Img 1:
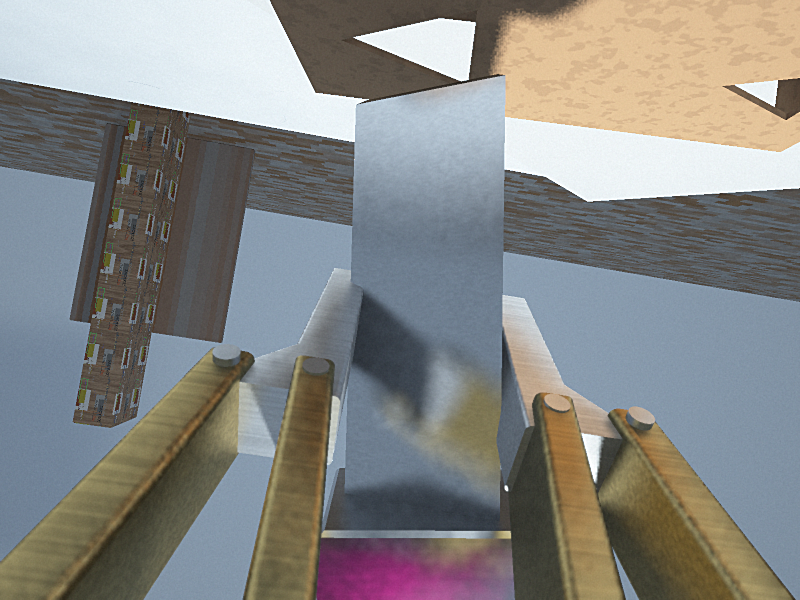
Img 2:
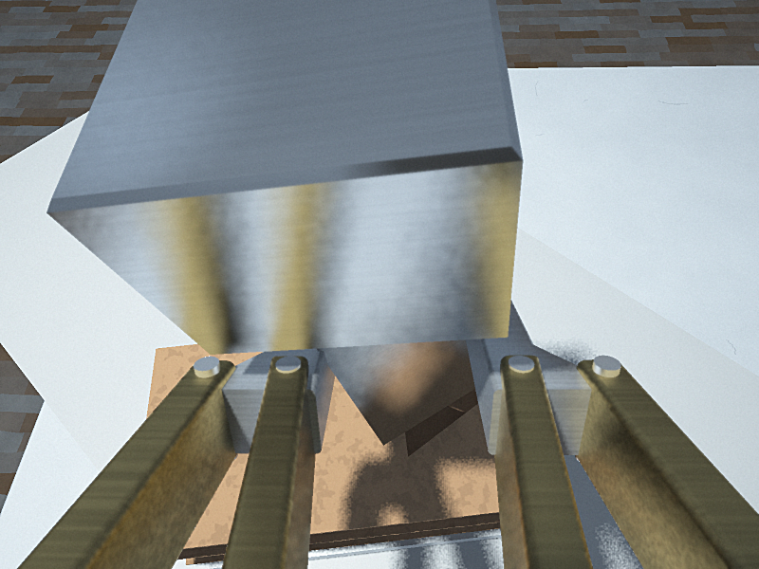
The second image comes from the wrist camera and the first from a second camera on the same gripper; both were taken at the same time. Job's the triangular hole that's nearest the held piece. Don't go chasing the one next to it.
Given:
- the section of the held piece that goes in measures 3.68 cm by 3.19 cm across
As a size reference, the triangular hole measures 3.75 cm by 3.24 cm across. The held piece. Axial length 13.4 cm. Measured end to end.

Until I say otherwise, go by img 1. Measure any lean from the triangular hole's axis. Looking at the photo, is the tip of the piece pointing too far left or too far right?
It's pointing too far left.

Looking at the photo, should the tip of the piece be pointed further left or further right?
It should be pointed further right.

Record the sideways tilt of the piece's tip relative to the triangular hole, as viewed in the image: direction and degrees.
Left, 8°

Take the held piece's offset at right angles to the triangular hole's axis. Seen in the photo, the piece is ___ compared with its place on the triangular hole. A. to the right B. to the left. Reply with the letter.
A

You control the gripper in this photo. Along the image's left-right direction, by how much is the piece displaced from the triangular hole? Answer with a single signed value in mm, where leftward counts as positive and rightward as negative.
-6 mm

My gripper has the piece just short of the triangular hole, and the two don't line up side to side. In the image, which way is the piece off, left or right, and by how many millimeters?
Right, 6 mm

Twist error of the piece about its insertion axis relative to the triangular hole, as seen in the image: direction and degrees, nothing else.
clockwise 7°
